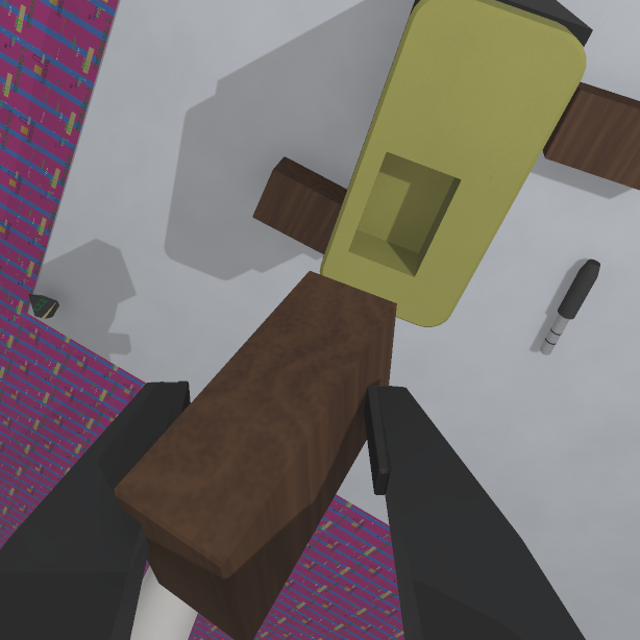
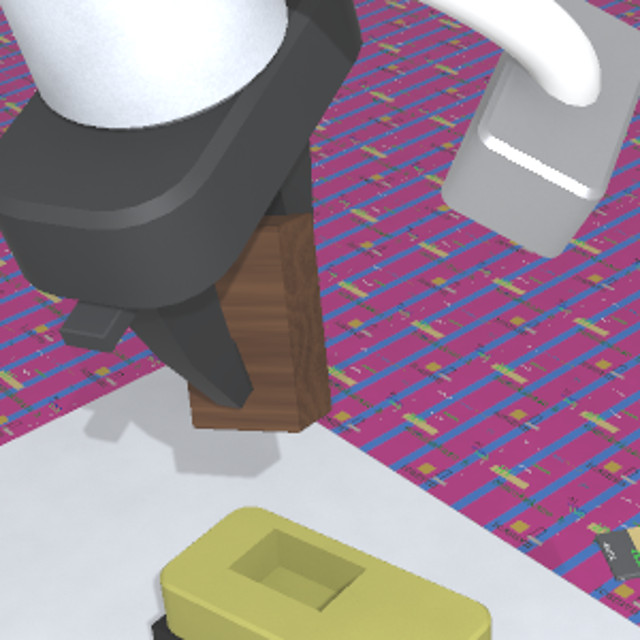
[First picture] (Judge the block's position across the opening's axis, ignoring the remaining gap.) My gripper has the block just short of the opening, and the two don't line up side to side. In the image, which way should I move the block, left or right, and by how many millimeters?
Right, 3.9 mm

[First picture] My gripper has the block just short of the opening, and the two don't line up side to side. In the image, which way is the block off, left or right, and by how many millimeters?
Left, 3.9 mm

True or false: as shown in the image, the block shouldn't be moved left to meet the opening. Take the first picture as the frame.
True

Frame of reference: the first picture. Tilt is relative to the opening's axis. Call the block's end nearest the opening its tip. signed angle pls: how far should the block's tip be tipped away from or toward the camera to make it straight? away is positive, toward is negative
+11°

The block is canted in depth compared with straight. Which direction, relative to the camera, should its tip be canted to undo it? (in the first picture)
Away from the camera

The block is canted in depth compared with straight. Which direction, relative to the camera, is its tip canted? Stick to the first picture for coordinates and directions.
Toward the camera

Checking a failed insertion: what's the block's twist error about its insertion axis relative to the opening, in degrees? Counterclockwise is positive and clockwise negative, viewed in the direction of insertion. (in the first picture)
14°

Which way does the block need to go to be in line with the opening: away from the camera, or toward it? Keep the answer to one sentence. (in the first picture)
It needs to go toward the camera.

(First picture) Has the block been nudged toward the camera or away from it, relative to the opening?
Away from it

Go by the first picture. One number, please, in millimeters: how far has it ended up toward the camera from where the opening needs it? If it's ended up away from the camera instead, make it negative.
-8.6 mm

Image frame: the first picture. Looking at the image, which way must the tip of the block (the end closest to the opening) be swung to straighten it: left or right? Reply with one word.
left

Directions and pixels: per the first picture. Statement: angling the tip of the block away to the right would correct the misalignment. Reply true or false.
false
